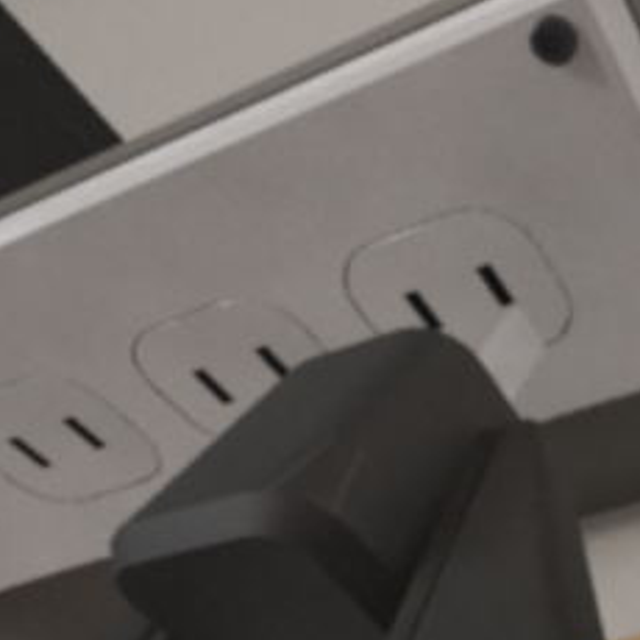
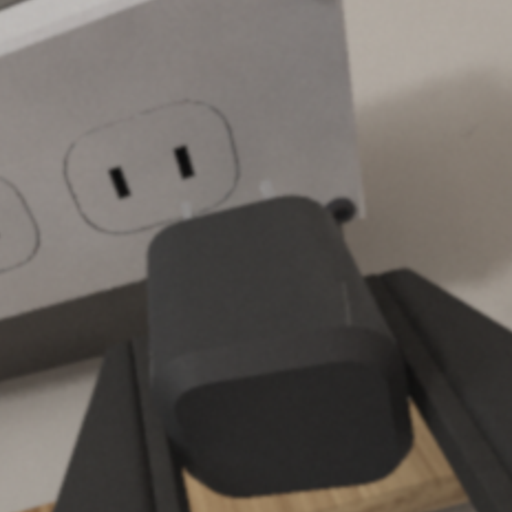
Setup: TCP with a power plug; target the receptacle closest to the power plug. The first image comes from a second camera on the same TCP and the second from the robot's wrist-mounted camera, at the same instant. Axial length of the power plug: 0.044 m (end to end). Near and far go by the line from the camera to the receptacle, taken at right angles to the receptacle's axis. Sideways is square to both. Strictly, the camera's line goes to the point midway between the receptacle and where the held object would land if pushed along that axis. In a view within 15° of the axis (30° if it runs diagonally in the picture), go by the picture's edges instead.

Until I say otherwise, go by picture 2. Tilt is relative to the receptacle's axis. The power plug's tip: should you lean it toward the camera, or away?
toward

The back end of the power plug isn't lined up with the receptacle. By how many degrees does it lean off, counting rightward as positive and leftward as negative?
-5°

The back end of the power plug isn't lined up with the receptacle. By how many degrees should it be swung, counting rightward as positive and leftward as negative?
+5°

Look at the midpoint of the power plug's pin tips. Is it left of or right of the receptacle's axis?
right
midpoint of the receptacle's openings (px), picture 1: [459, 298]
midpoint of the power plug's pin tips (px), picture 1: [488, 340]
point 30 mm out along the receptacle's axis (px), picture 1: [379, 433]
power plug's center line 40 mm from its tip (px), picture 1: [298, 593]
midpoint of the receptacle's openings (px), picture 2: [151, 172]
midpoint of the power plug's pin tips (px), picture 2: [228, 205]
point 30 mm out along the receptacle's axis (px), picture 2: [179, 280]
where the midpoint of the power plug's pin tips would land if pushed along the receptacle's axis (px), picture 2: [206, 154]
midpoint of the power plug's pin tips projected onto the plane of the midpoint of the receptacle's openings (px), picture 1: [520, 275]
